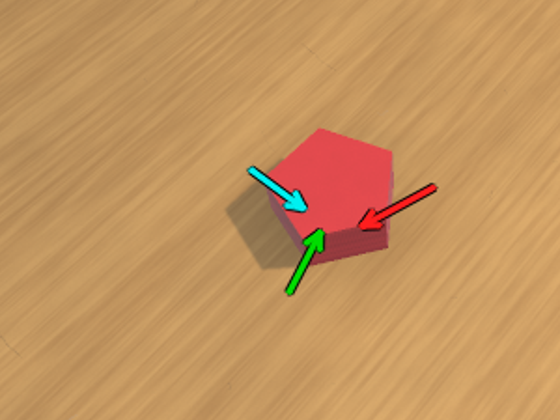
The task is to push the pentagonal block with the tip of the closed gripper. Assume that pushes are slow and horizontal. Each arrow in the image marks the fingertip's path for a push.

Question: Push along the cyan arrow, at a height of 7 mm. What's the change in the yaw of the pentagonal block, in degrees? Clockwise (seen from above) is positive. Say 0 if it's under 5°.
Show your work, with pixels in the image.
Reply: The push goes from (251, 170) to (303, 208).
In the image, it goes mostly right.
The center of mass is at (335, 197). Projected to the push's height, it's at (336, 203).
The push's line passes below the center of mass.
Pushing right, below the center of mass, turns it counterclockwise.
Answer: -31
